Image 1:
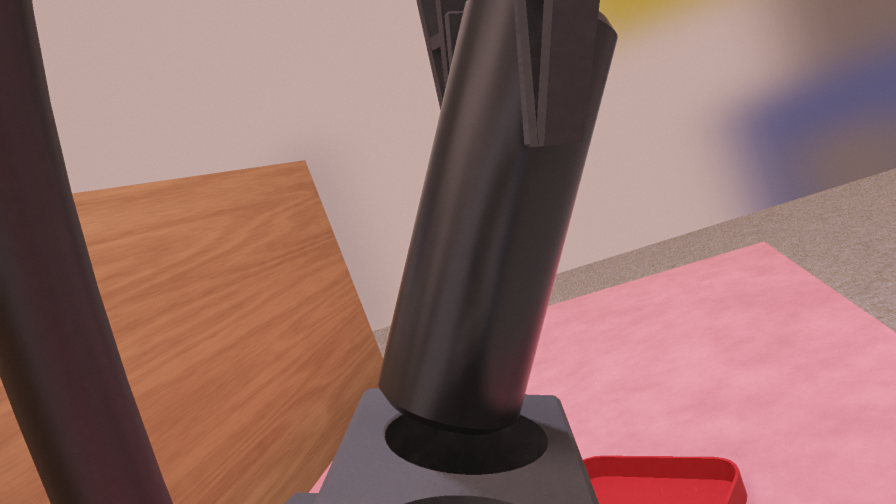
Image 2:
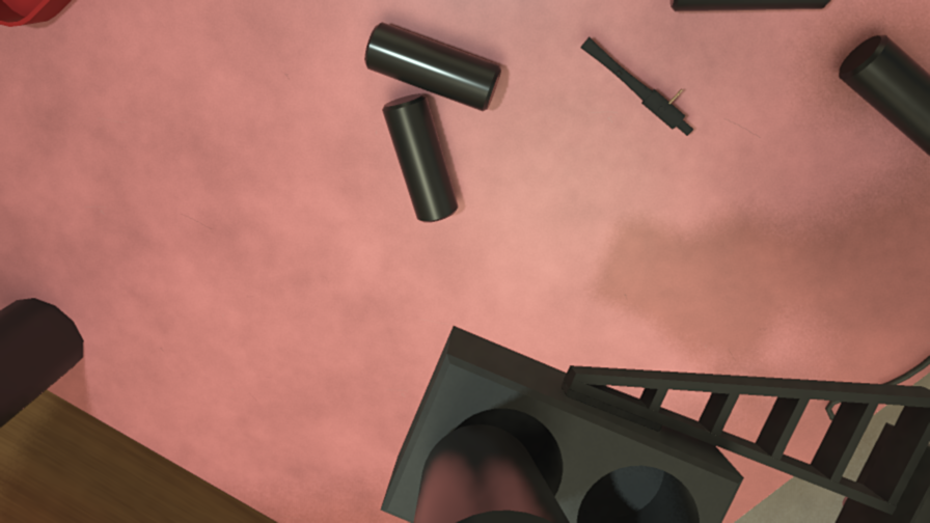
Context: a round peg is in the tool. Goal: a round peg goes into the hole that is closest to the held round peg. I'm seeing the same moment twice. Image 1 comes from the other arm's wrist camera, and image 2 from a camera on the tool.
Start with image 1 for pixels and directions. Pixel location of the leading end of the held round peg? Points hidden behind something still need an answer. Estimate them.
[446, 406]
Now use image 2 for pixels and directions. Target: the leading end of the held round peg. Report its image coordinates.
[478, 481]
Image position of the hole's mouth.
[501, 467]
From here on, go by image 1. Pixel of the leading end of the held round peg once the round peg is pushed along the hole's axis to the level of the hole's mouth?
[445, 424]
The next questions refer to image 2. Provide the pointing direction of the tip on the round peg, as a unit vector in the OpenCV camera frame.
[-0.03, 0.09, 1.00]
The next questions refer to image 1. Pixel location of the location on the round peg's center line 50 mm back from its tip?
[511, 140]
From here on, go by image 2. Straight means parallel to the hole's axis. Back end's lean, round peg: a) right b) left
a
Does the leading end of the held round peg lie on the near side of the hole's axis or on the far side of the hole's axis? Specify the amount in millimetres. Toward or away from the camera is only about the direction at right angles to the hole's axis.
Far side, 1.8 mm
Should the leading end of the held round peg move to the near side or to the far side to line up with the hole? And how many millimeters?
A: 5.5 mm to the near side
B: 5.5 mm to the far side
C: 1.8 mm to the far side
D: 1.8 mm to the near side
D
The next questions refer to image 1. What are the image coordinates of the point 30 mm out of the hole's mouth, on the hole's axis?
[471, 270]
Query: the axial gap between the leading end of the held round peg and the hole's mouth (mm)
3.5 mm
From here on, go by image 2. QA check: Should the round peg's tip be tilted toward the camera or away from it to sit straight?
The tip should be tilted 11° toward the camera.
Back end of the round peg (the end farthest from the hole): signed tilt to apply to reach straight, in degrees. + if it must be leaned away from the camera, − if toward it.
11°
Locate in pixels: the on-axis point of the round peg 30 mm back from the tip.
[486, 520]
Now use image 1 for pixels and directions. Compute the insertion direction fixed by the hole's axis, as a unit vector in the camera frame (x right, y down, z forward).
[-0.03, 0.99, 0.14]
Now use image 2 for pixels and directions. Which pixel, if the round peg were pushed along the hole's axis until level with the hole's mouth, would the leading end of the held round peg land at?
[478, 475]
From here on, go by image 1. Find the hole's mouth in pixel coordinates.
[466, 434]
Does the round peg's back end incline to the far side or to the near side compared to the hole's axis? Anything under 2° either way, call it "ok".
ok
